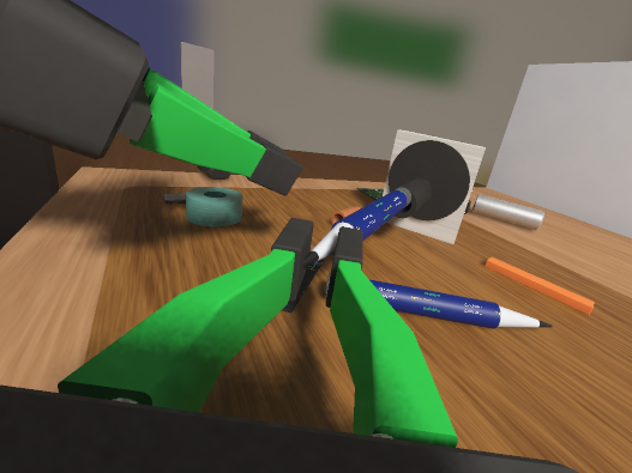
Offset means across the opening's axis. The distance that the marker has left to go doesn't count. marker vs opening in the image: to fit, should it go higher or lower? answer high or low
low

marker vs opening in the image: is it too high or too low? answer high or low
high
